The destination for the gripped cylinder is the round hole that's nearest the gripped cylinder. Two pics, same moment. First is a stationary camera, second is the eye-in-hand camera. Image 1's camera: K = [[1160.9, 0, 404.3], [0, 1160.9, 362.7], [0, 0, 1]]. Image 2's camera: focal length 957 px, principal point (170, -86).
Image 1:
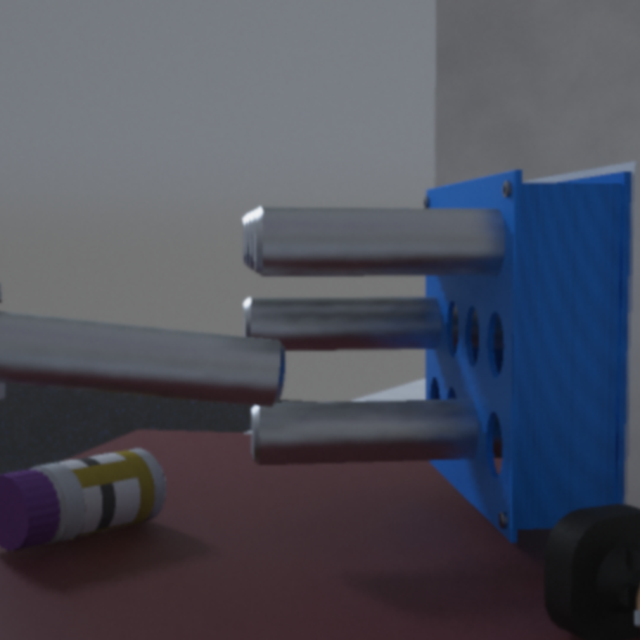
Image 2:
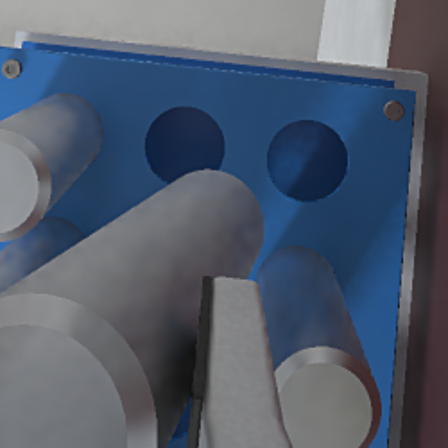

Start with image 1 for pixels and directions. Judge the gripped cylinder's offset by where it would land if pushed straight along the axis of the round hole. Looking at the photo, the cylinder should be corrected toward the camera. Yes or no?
Yes
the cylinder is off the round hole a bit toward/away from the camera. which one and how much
away, 5 mm
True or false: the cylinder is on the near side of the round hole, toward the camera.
False
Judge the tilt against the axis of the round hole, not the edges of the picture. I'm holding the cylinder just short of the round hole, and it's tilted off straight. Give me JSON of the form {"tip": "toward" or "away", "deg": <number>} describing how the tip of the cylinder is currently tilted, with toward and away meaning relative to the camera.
{"tip": "away", "deg": 4}
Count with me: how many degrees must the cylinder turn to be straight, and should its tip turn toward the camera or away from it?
4 degrees, toward the camera.
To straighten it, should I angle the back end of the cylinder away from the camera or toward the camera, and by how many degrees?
Away from the camera, 4 degrees
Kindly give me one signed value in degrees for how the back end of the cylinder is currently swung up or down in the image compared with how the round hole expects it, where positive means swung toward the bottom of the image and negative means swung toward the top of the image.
-7°
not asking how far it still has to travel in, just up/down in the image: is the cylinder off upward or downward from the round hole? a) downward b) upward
a
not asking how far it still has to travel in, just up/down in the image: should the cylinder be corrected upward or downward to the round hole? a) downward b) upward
b
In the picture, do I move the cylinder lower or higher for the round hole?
Move it higher in the picture.
